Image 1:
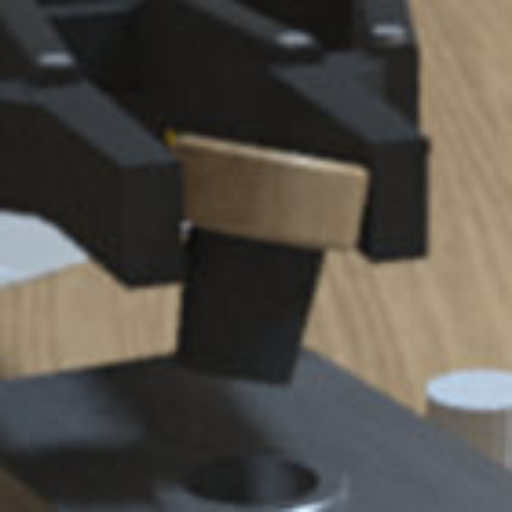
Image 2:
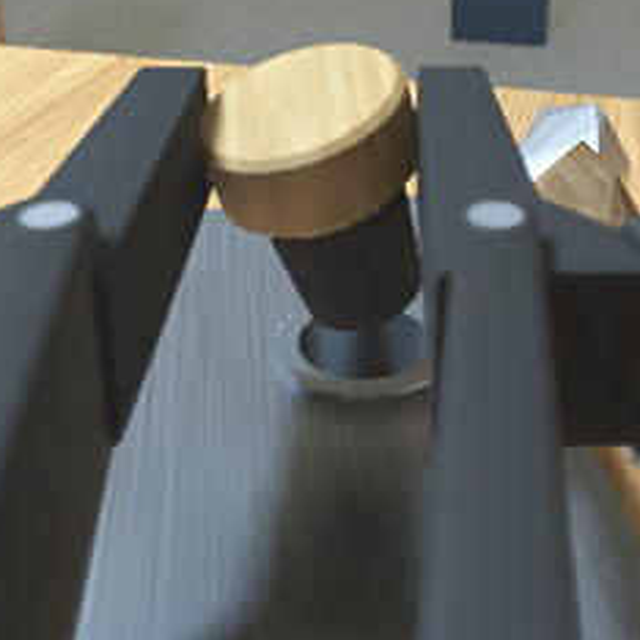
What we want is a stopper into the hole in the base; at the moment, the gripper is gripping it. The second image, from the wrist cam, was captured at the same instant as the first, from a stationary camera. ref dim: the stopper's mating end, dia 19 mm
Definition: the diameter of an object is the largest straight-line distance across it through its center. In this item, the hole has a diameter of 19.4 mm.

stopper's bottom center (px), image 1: (231, 374)
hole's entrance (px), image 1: (249, 480)
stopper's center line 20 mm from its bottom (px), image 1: (258, 230)
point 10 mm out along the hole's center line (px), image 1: (249, 411)
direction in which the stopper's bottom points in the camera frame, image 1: [-0.18, 0.97, 0.17]
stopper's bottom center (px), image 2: (364, 286)
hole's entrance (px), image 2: (363, 340)
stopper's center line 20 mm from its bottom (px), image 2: (322, 169)
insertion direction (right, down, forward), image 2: [0.00, 0.94, 0.35]
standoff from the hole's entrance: 13.0 mm
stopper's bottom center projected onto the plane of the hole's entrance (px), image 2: (365, 368)
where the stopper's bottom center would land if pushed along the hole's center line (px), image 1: (232, 463)
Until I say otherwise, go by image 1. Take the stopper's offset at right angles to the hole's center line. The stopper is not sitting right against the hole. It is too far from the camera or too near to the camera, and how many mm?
Too far from the camera, by 6.7 mm.
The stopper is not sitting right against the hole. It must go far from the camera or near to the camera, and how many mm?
Near to the camera, by 6.7 mm.
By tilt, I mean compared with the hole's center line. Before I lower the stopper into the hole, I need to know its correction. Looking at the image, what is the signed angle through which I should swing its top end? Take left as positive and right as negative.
11°
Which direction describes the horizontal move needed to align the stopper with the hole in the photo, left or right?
Right
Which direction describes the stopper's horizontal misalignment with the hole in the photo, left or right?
Left
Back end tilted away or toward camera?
away
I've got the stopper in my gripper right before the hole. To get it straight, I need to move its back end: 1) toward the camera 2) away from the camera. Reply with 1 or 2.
1
